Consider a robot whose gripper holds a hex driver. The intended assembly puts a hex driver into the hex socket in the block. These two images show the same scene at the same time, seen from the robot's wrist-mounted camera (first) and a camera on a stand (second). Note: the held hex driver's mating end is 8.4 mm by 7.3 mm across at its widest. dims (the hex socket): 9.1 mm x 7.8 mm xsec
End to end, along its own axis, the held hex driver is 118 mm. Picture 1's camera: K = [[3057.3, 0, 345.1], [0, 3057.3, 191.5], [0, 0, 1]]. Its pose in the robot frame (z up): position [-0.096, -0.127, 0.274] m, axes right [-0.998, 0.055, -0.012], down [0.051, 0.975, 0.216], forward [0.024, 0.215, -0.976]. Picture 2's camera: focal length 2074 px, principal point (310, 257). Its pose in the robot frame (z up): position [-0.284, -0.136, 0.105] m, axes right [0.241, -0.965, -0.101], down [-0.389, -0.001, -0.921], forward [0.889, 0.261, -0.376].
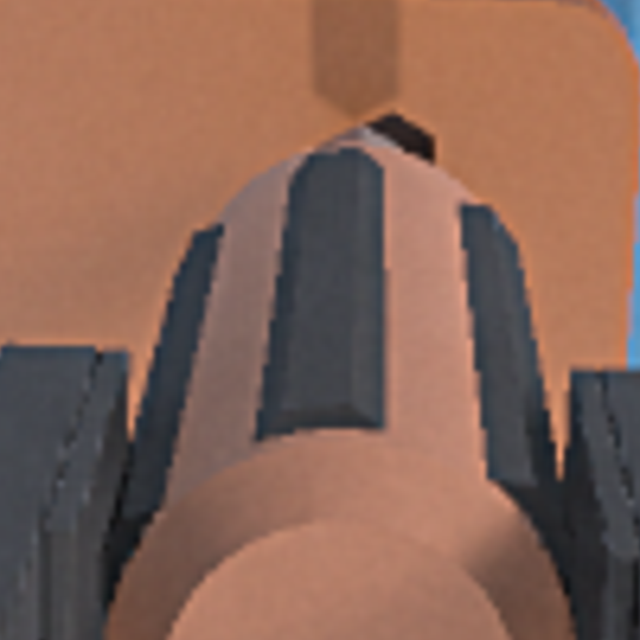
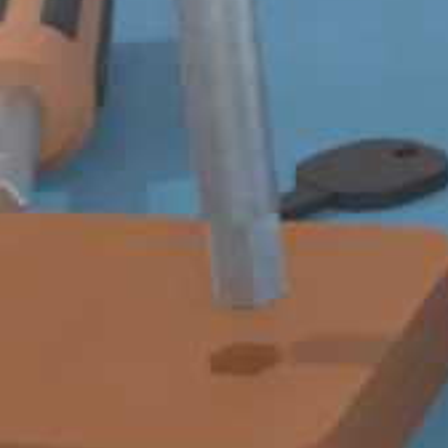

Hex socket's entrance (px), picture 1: (389, 161)
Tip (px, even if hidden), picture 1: (358, 170)
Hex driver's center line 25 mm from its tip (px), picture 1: (356, 238)
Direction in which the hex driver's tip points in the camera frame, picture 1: [0.01, -0.22, 0.98]
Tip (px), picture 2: (251, 296)
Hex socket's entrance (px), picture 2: (245, 358)
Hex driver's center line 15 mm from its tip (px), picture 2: (234, 164)
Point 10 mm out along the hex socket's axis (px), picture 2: (234, 272)
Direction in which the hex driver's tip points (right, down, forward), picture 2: [0.10, 0.92, 0.38]
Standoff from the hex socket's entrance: 6.1 mm
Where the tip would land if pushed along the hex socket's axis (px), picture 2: (257, 348)
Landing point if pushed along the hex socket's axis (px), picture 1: (359, 155)
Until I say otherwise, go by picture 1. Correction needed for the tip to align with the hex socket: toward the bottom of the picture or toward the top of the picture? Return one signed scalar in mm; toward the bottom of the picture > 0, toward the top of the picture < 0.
0.5
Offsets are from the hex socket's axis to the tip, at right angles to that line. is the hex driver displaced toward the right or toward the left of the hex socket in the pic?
toward the left
